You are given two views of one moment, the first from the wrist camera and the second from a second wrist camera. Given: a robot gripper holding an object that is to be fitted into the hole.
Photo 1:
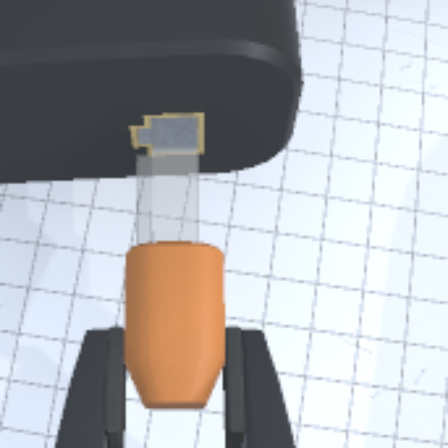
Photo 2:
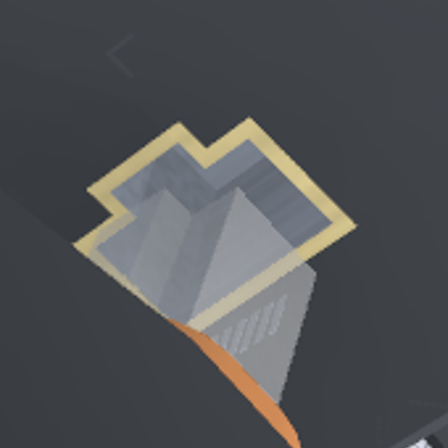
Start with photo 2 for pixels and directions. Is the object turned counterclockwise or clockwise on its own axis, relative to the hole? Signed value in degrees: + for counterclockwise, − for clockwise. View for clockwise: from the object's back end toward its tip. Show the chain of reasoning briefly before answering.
Across its tip, its midline runs from [146, 220] to [250, 333]
Matched to the hole, that would run from [144, 222] to [251, 332]
So it's rolled about 2° clockwise
Answer: -2
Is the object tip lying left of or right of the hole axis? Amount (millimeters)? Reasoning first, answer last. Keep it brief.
Tip at [198, 277], hole at [212, 235]
Gap along the axis ≈ 4.4 mm
Pushed straight in, it lands at [210, 234]
Its miss has a component of 2.2 px left
Scale that way ≈ 17.81 px/mm
Offset = 2.2 / 17.81 = 0.1 mm
Answer: left, 0.1 mm
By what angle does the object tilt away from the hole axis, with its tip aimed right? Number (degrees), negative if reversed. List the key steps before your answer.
Tip at [198, 277]
10 mm back along its center line: [159, 384]
If it were straight, that would be at [168, 386]
The difference has a component of 9.4 px left
At about 19.49 px/mm, that's 9.4 / 19.49 = 0.5 mm
Its back end leans asin(0.5 / 10) = 3° that way, so its tip points right
Answer: 3
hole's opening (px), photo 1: [175, 135]
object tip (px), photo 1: [174, 161]
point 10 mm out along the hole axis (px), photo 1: [177, 195]
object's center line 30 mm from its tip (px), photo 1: [174, 358]
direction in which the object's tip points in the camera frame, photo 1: [-0.01, -0.97, 0.24]
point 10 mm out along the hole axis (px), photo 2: [184, 338]
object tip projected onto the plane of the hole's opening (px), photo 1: [174, 135]
